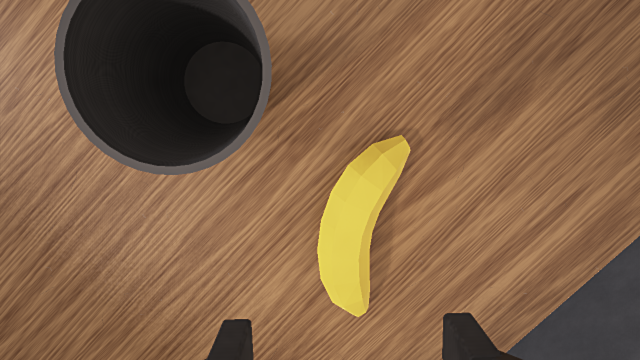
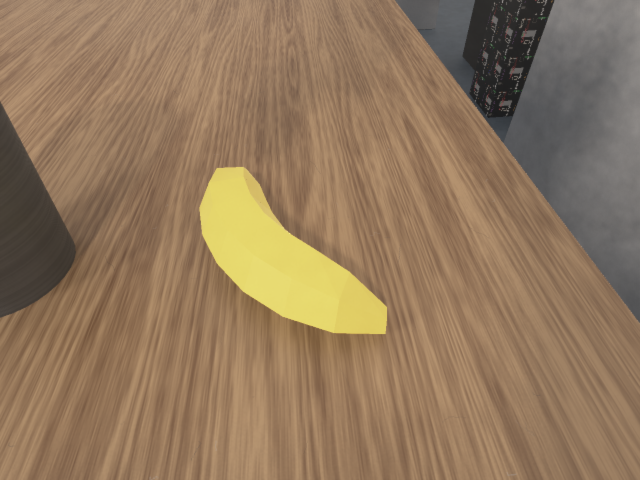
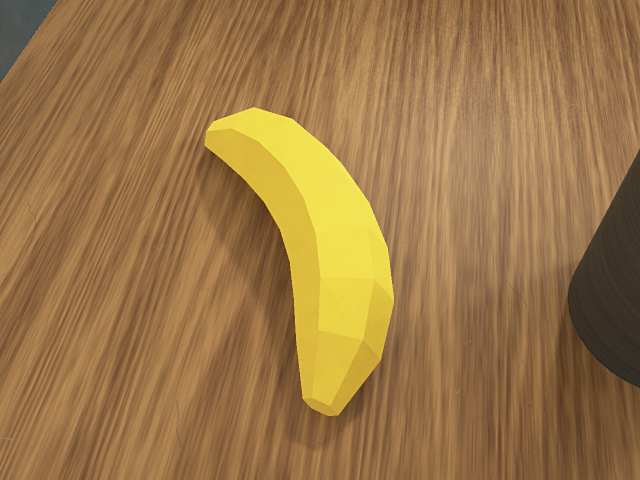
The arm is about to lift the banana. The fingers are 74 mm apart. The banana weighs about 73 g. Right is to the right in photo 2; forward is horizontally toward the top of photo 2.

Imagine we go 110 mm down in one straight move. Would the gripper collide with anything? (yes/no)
no
